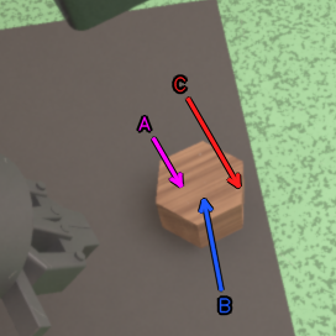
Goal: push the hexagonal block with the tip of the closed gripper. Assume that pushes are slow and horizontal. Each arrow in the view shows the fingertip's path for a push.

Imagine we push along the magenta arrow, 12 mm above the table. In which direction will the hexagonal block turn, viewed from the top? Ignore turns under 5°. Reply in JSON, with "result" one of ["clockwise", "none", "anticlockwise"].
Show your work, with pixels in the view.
The push goes from [153, 138] to [180, 185].
In the view, it goes mostly down.
The center of mass is at [202, 194].
The push's line passes left of the center of mass.
Pushing down, left of the center of mass, turns it counterclockwise.
Answer: {"result": "anticlockwise"}
